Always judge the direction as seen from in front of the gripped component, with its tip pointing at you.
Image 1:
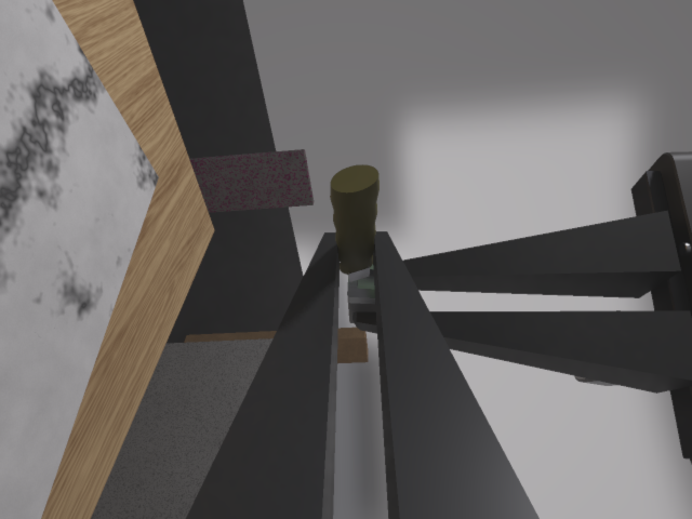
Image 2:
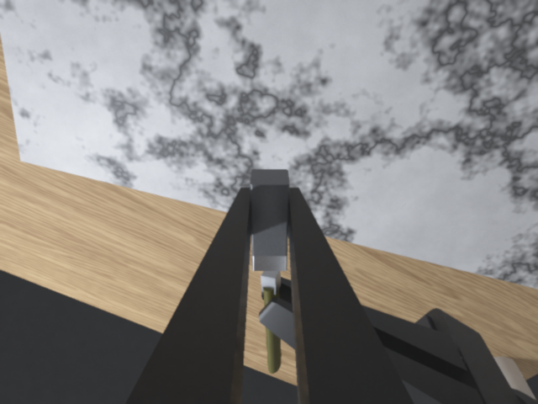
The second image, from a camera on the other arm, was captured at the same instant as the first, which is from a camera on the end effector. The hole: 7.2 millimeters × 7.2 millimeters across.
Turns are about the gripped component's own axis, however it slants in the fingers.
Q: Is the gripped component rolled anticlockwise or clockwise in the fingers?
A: Clockwise
